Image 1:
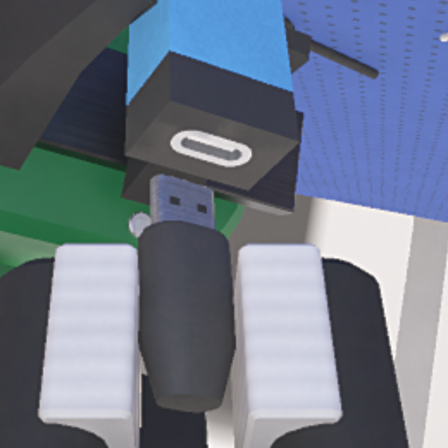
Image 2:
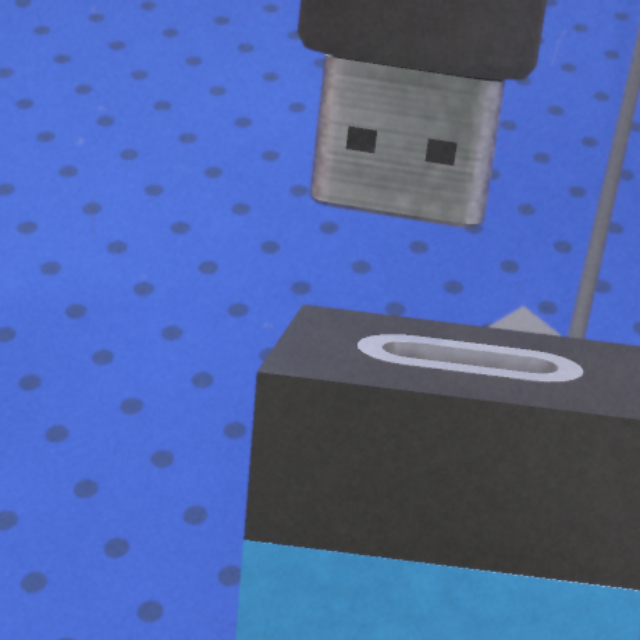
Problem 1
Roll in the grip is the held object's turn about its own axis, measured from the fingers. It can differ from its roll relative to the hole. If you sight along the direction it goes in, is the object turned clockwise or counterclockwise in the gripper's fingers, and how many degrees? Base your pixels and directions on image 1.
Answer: Clockwise, 30 degrees

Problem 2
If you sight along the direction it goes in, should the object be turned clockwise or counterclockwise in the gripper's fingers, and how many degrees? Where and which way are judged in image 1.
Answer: Counterclockwise, 30 degrees

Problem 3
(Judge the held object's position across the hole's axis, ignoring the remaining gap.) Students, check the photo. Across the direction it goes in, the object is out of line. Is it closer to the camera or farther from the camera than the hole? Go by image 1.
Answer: Closer

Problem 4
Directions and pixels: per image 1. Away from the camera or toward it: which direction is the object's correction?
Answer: Away from the camera.

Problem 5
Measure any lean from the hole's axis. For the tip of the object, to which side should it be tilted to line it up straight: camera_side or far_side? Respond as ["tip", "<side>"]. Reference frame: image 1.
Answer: ["tip", "far_side"]

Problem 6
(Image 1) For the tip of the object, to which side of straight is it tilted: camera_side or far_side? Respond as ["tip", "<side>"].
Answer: ["tip", "camera_side"]

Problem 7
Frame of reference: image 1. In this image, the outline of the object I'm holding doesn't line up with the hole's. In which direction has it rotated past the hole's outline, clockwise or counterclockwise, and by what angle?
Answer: Clockwise, 3°.

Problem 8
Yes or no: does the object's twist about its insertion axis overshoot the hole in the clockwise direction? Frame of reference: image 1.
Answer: Yes

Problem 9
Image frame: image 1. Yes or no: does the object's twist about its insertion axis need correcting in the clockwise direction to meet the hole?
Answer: No

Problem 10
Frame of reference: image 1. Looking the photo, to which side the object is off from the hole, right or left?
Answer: Left

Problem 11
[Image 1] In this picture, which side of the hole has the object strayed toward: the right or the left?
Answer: It has strayed toward the left.

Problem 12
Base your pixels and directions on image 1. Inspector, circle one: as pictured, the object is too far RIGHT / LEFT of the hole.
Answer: Left
